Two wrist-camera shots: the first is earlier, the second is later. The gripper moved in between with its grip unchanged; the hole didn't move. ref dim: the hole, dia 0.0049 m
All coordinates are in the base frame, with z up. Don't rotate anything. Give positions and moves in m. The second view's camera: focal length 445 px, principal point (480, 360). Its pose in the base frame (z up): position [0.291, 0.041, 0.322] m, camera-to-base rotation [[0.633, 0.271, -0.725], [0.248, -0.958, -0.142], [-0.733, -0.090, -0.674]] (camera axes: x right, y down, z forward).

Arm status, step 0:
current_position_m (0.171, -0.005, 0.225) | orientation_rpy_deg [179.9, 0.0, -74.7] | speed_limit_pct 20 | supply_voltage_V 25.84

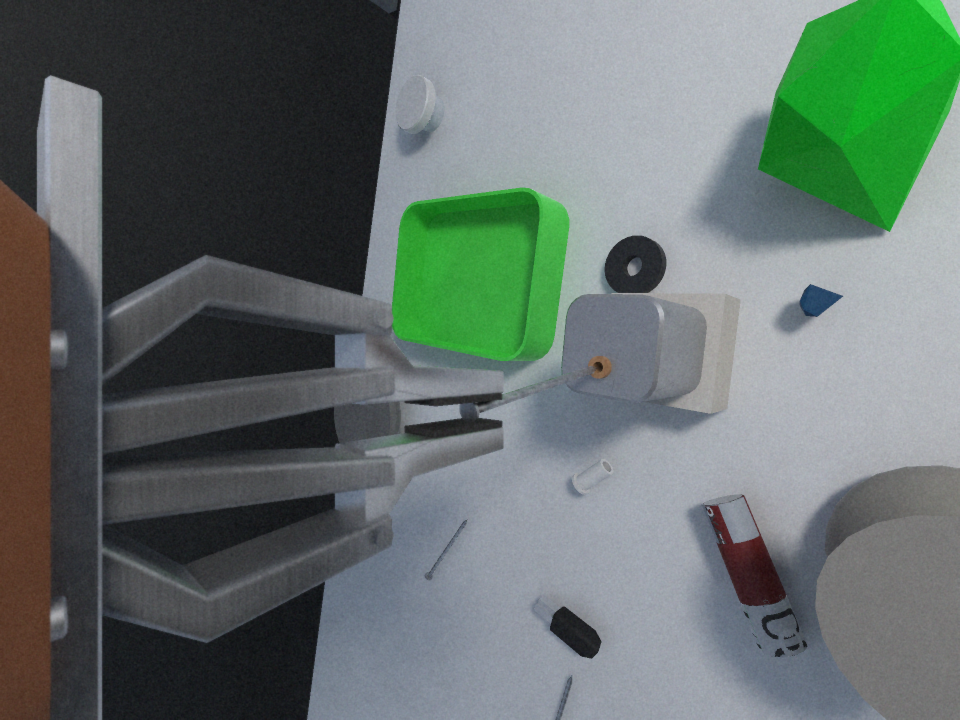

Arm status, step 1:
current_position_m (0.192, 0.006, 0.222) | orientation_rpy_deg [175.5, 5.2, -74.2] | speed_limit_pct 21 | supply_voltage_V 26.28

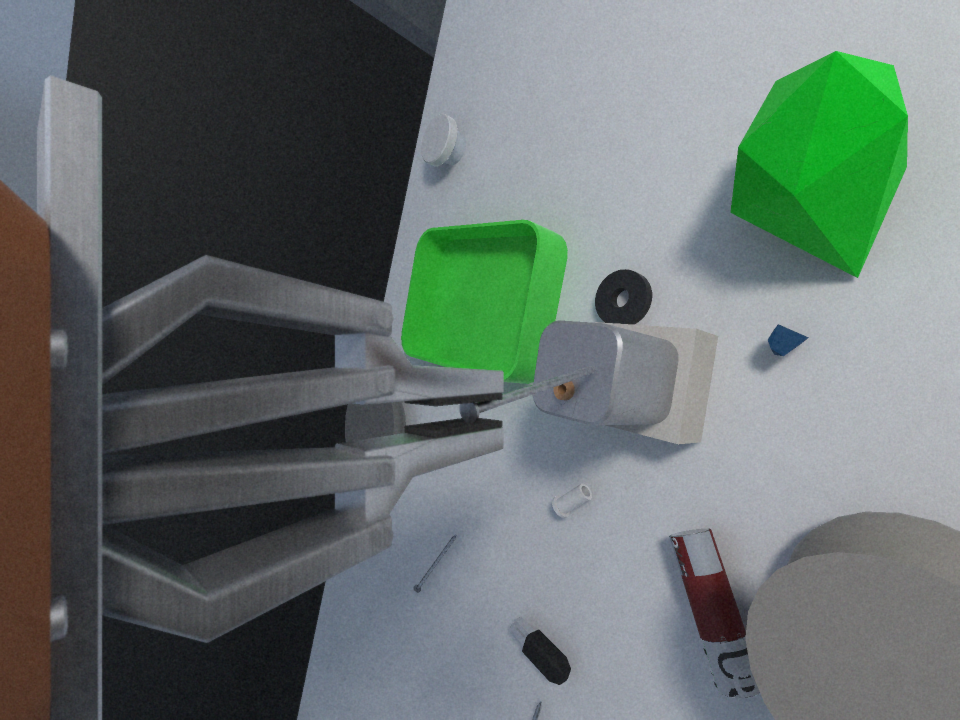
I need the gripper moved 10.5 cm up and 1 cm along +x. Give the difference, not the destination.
(0.010, 0.000, 0.105)

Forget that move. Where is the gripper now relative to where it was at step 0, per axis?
(0.021, 0.011, -0.003)
